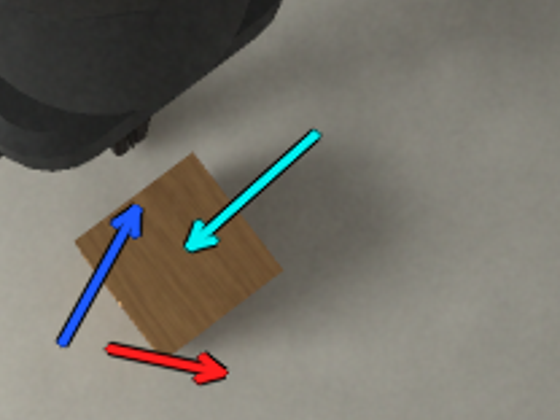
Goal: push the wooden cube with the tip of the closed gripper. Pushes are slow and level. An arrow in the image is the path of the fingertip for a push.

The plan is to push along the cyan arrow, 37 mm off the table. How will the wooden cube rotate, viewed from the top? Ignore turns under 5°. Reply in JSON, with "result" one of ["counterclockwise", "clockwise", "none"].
{"result": "none"}
